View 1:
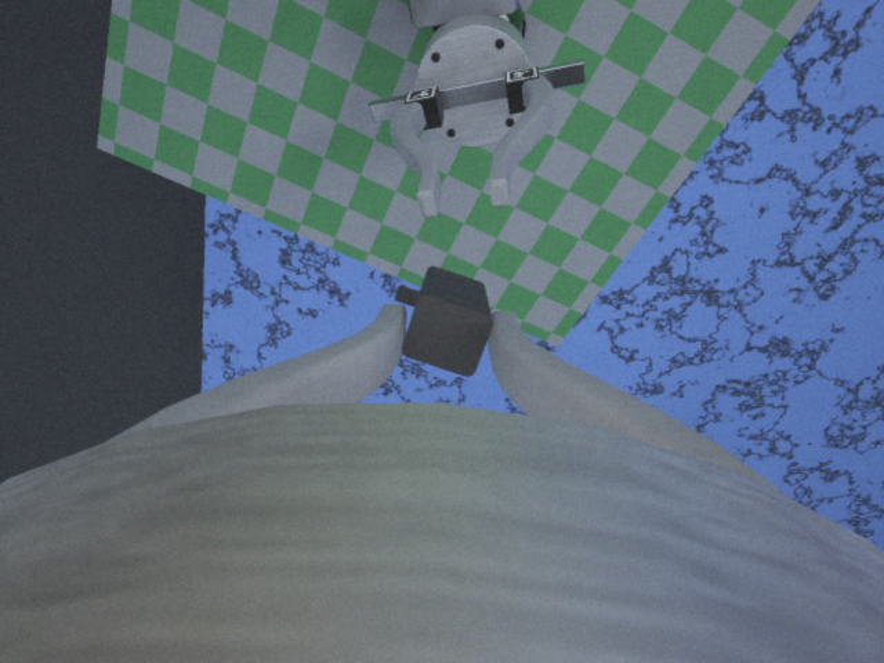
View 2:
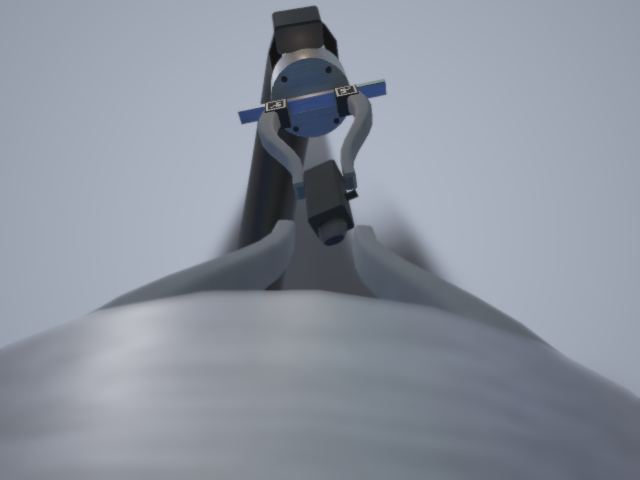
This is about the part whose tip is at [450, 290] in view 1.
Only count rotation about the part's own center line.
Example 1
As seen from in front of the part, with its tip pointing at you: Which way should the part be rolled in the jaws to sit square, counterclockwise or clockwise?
Clockwise

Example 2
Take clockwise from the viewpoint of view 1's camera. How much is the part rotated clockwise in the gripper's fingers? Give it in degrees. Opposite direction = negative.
15

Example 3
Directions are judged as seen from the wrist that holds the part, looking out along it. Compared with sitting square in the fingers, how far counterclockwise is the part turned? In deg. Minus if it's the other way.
-15
